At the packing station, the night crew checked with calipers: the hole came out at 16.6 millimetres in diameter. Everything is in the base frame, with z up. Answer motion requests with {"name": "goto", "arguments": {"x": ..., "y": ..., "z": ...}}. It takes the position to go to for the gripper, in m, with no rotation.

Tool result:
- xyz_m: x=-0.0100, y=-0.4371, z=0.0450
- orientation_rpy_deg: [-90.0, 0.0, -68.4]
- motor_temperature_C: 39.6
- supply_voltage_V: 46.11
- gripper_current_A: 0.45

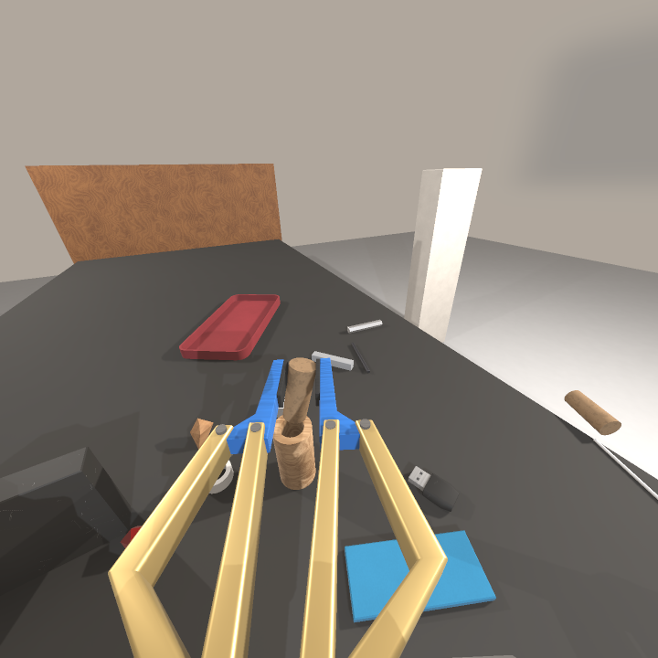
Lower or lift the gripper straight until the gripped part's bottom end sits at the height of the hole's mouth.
{"name": "goto", "arguments": {"x": -0.0100, "y": -0.4371, "z": 0.0319}}
